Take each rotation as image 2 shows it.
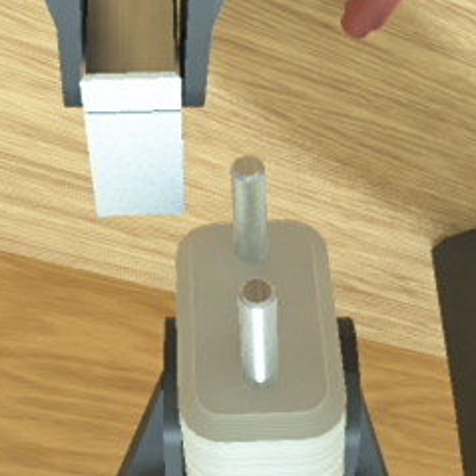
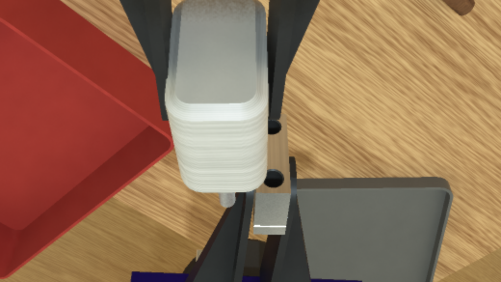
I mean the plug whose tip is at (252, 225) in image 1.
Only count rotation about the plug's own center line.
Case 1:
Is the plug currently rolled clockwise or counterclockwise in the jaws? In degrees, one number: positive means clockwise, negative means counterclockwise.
1.6
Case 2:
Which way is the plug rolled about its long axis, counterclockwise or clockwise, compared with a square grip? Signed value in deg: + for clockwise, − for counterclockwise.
1.6
